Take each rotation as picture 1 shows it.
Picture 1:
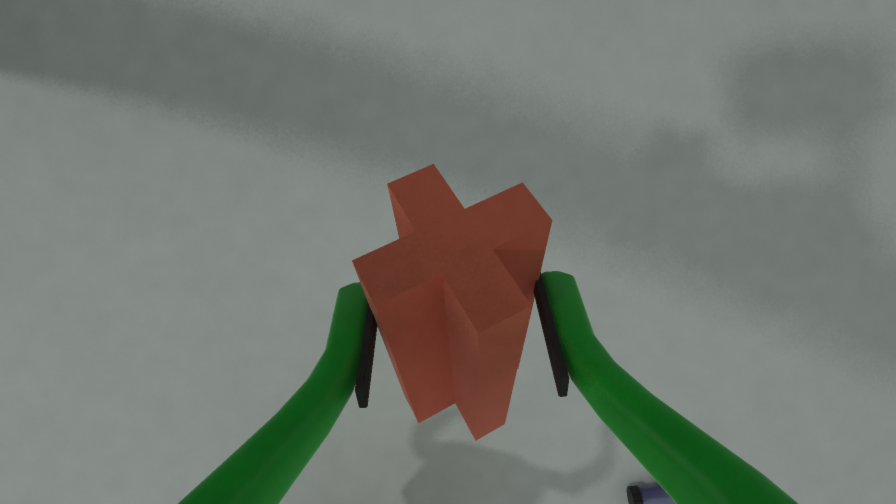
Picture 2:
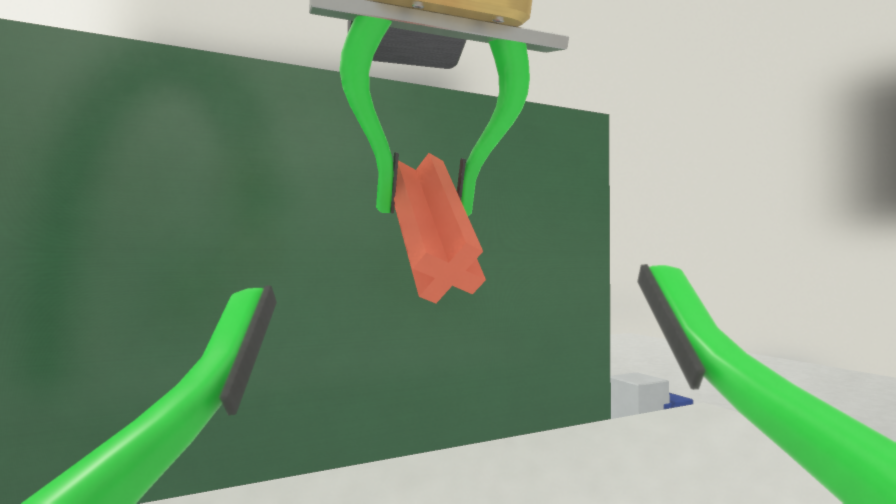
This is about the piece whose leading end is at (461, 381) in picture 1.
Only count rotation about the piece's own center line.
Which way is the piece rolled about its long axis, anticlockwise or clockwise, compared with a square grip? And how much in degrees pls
Anticlockwise, 25.6°
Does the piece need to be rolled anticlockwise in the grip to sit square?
No
